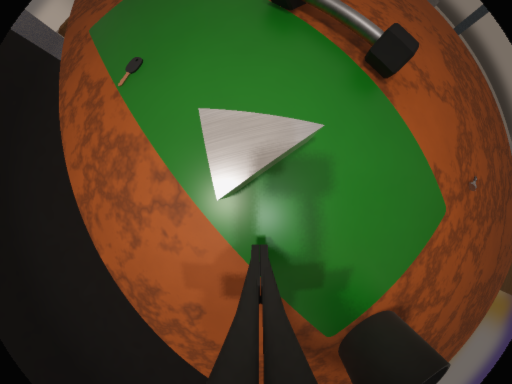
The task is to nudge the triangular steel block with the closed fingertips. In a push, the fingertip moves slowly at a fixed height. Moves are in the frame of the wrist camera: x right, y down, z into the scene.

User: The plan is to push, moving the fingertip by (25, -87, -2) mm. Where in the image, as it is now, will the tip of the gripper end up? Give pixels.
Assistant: (294, 135)

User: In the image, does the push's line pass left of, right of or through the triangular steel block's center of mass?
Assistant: Right of it

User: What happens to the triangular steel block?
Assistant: It slides, and turns counterclockwise by about 25° (seen from above).

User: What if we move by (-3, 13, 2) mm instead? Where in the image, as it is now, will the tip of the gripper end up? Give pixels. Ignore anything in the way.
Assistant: (255, 269)

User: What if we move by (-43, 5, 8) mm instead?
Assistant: (205, 255)

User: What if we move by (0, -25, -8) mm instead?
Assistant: (260, 223)
